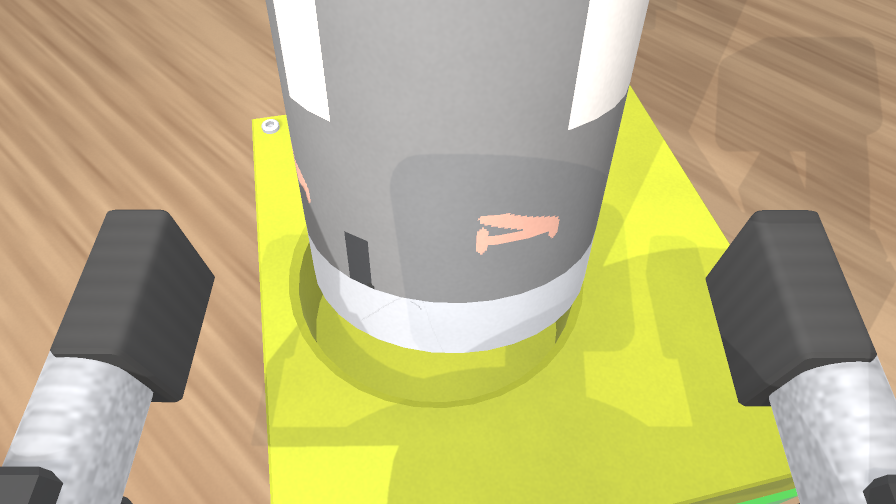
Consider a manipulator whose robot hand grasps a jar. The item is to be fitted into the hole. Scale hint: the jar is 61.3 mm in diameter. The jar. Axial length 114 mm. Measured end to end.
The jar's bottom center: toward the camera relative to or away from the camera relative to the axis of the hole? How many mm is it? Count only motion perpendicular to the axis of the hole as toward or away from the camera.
toward, 2.4 mm
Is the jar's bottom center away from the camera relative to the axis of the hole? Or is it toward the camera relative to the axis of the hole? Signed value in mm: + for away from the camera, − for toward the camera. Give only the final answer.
-2.4
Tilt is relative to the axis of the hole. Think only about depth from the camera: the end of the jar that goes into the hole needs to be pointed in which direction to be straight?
Away from the camera
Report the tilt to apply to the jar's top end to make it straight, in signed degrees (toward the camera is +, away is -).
+15.3°
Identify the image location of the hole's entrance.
(437, 265)
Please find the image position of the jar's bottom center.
(449, 255)
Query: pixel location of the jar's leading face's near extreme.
(448, 351)
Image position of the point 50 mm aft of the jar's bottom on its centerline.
(455, 38)
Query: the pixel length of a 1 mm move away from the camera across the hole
3.4
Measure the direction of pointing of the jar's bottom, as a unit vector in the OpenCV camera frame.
[-0.02, 0.77, 0.64]
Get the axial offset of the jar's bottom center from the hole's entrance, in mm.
7.7 mm
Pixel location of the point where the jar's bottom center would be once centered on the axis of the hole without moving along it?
(437, 247)
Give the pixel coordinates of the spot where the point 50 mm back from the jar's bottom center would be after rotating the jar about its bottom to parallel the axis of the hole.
(456, 78)
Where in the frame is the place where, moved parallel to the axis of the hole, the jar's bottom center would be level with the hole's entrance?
(449, 273)
